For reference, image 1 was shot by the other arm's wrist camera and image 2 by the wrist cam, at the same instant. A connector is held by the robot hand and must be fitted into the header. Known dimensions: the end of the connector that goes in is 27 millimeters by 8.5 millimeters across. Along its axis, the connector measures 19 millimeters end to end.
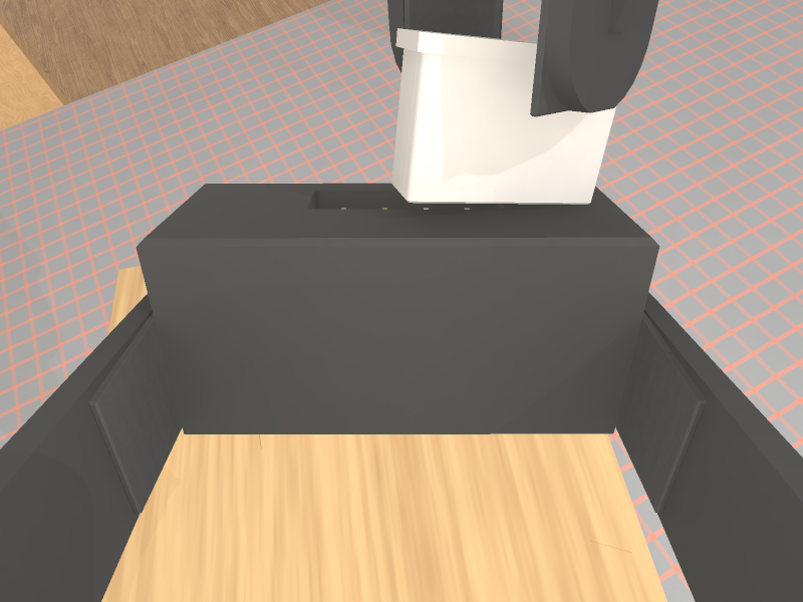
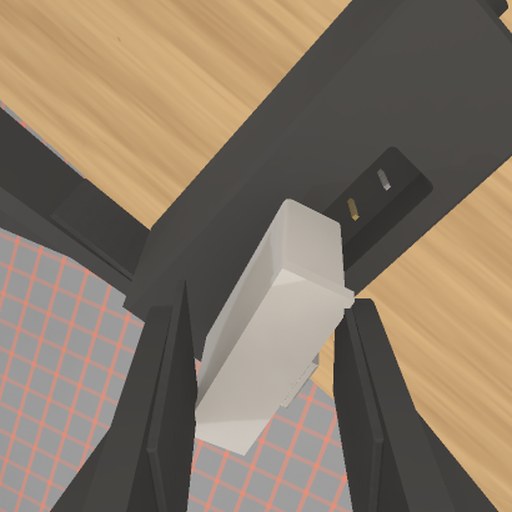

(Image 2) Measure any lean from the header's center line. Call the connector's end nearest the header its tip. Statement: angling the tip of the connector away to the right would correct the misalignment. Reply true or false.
false

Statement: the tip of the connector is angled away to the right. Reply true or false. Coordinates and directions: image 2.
true

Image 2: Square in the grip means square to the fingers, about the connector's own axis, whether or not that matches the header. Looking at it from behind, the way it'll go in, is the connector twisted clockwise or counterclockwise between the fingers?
clockwise

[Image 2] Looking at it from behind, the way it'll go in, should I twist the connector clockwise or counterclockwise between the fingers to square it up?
counterclockwise

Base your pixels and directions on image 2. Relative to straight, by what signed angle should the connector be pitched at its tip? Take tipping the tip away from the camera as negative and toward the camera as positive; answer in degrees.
-4°

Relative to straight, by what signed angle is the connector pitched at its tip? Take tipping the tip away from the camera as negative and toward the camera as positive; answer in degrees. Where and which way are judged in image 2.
+4°

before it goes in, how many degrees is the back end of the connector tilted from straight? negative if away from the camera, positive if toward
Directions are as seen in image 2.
-4°

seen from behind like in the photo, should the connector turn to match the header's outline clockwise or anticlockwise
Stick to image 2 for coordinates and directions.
clockwise

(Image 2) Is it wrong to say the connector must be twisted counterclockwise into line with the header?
Yes

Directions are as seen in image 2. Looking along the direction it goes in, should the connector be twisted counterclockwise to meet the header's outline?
No.

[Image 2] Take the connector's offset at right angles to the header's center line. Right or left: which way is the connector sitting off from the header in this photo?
left

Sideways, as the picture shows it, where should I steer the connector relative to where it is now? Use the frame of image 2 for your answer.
Further right

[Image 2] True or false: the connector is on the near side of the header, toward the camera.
False

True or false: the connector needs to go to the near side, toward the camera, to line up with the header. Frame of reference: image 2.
True
